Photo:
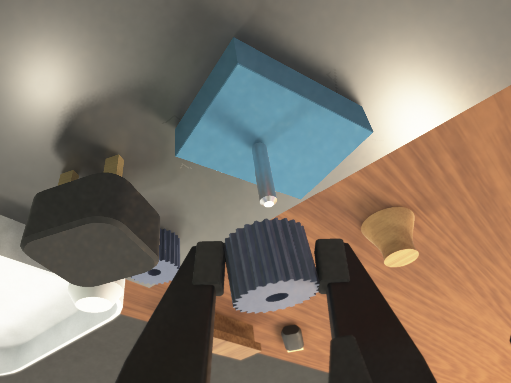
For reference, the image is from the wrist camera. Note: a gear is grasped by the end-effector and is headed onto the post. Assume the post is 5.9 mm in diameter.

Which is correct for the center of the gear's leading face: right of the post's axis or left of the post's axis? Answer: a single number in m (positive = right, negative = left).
-0.0035
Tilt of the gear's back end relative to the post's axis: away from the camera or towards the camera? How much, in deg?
Away, 7 degrees
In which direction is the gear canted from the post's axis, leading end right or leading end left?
Left
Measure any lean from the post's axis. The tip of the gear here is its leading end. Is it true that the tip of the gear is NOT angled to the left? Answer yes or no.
no
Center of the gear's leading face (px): (264, 239)
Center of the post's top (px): (269, 204)
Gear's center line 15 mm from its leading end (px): (274, 284)
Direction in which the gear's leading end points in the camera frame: [-0.19, -0.82, 0.54]
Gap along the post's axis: 0.0134 m
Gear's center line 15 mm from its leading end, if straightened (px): (270, 282)
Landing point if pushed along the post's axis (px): (258, 206)
